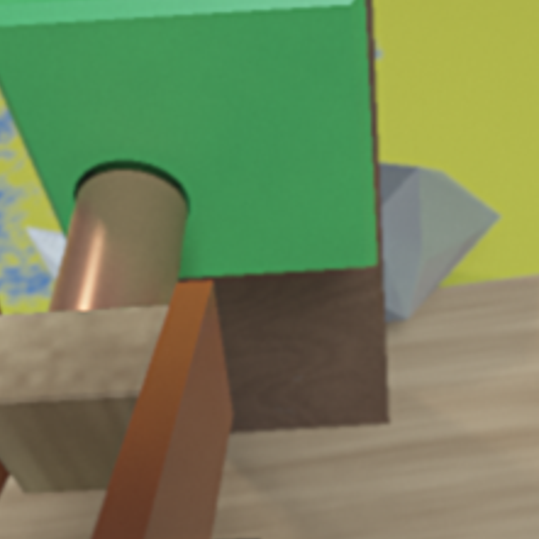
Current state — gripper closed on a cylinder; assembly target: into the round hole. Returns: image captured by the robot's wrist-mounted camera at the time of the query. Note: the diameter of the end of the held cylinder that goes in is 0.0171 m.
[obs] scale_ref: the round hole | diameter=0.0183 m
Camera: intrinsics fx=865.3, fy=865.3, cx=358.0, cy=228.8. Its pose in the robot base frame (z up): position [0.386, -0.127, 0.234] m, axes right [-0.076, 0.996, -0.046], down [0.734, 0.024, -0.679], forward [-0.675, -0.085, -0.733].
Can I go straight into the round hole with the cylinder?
Yes. It's lined up and straight, so guide it straight in.
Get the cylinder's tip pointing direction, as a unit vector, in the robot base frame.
[-0.99, -0.11, 0.00]
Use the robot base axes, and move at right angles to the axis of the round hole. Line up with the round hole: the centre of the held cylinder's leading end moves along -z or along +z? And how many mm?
0 mm
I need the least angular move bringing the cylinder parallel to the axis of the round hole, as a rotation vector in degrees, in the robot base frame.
[0, 0, 0]
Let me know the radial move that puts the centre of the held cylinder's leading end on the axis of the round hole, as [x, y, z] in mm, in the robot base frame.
[0.0, -0.3, -0.2]
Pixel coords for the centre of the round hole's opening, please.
(132, 201)
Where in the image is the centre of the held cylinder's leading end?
(132, 210)
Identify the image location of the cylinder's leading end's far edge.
(125, 244)
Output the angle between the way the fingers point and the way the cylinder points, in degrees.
21°
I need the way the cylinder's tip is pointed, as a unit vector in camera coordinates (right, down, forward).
[-0.04, -0.73, 0.68]
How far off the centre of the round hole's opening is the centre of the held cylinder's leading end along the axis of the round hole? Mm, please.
2 mm
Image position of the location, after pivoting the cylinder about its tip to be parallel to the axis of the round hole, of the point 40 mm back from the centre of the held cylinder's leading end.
(88, 435)
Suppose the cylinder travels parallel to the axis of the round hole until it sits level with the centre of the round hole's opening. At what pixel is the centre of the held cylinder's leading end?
(134, 201)
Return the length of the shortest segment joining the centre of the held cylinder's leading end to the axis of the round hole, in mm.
0 mm
